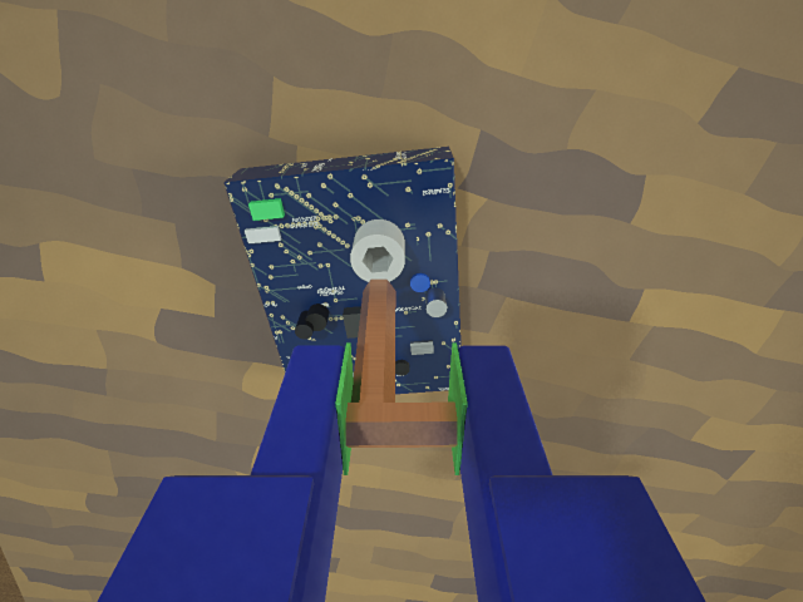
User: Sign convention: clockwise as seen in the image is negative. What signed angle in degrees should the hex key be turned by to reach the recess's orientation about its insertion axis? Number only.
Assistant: 6

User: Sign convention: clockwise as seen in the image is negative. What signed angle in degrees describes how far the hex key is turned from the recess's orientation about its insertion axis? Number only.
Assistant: -6

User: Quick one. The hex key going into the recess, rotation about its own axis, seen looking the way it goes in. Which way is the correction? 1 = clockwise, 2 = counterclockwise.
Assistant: 2

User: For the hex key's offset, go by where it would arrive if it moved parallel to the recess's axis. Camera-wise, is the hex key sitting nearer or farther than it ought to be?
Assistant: farther

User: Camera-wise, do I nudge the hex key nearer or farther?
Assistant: nearer

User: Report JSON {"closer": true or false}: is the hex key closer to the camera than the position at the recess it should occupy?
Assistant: {"closer": false}

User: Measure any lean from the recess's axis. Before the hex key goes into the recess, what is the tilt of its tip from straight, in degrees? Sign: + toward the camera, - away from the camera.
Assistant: +4°

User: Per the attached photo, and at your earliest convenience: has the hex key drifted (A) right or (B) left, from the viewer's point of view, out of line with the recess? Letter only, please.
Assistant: A

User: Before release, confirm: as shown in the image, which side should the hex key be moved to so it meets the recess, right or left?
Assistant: Left

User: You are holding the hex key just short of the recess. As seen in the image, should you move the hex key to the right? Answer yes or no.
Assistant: No
